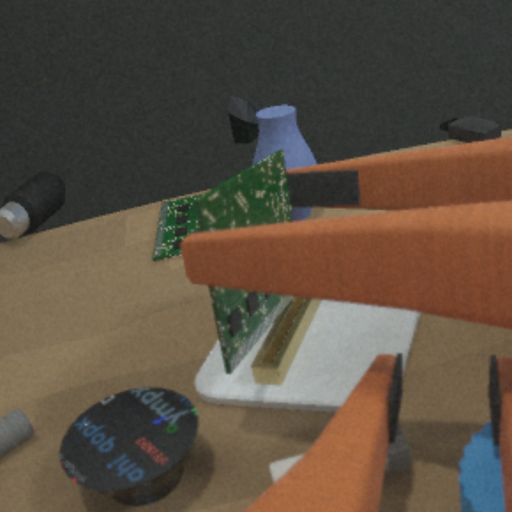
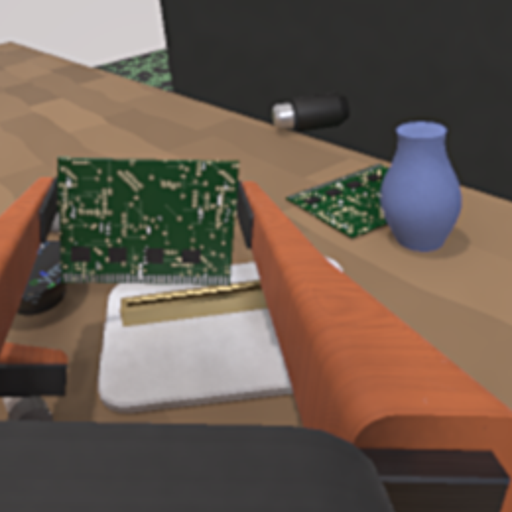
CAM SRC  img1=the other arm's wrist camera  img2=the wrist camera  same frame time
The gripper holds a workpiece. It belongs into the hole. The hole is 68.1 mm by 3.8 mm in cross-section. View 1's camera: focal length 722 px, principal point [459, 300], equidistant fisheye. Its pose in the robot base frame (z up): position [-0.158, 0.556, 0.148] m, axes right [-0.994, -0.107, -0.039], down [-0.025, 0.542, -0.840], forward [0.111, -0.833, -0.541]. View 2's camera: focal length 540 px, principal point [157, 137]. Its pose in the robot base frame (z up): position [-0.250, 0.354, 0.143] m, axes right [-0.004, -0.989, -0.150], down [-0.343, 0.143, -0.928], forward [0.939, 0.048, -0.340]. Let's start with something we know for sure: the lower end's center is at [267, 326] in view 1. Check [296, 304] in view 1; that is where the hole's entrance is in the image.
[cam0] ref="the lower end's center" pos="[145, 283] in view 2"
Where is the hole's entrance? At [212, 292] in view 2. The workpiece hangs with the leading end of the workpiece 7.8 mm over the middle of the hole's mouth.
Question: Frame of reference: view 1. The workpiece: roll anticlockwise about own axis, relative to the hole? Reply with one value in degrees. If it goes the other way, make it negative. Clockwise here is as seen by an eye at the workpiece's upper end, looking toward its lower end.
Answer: 0
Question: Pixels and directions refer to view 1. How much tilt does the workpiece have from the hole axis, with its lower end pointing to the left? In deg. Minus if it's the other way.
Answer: +3
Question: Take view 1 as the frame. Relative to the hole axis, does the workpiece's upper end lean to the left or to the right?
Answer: Right
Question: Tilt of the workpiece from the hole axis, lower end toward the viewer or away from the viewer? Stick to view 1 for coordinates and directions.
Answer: Toward
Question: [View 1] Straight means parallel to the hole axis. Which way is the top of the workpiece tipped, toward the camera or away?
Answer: away
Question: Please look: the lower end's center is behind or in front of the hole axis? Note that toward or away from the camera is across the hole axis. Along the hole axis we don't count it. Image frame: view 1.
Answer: In front
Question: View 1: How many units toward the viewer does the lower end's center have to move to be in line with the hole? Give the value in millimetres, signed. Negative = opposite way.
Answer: -22.8
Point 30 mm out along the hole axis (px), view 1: [283, 229]
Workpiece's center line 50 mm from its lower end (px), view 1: [245, 176]
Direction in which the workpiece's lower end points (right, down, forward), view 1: [0.05, 0.92, 0.38]
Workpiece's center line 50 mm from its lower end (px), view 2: [148, 163]
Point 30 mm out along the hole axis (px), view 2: [203, 226]
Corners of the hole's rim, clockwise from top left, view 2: [127, 301], [298, 278], [301, 284], [127, 307]
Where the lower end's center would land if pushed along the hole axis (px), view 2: [148, 299]
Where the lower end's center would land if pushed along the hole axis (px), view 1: [272, 346]
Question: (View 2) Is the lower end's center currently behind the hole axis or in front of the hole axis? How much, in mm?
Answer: Behind, 2.4 mm
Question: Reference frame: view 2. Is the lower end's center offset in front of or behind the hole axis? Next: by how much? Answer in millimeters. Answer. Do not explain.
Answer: Behind, 2.4 mm
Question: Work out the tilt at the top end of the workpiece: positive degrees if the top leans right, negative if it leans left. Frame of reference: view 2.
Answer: +10°
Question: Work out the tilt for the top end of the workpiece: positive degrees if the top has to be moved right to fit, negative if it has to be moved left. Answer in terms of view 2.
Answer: -10°
